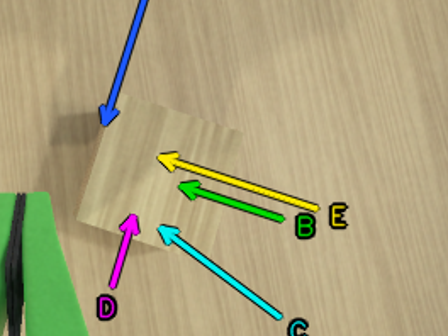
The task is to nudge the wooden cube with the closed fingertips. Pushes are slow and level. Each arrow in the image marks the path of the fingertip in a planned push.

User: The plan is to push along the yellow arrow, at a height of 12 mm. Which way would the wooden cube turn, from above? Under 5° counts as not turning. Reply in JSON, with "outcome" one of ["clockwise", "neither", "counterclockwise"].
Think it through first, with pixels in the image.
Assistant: The push goes from (316, 208) to (161, 157).
In the image, it goes mostly left.
The center of mass is at (149, 176).
The push's line passes above the center of mass.
Pushing left, above the center of mass, turns it counterclockwise.
Answer: {"outcome": "counterclockwise"}
